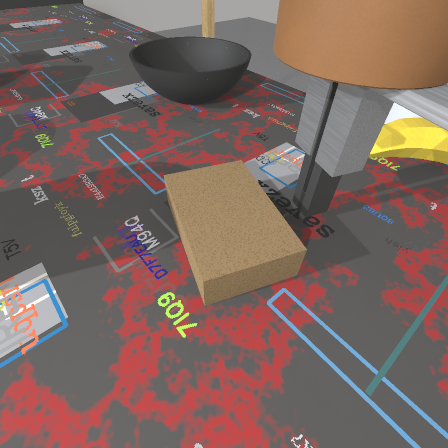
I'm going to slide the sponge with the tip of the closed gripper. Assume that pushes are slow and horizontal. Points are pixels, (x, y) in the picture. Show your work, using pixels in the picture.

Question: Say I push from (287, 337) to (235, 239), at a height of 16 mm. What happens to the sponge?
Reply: Center of mass: (225, 221)
Looking along the push, its line passes 1 mm left of the center of mass.
That leaves almost no lever to turn it.
Answer: It slides along with almost no turn.
